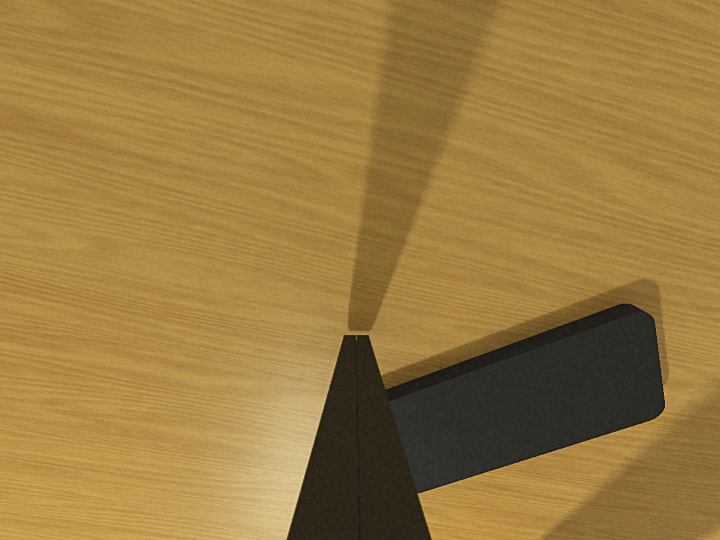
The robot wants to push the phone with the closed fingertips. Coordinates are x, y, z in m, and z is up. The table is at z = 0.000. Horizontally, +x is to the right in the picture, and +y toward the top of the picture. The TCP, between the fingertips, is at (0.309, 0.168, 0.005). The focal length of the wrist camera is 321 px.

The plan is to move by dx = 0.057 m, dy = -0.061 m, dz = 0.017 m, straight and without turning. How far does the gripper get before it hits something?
All the way

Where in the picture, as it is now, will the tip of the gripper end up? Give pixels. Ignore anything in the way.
(470, 463)

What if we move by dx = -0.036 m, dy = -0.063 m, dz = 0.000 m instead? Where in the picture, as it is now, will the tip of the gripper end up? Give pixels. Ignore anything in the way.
(290, 440)
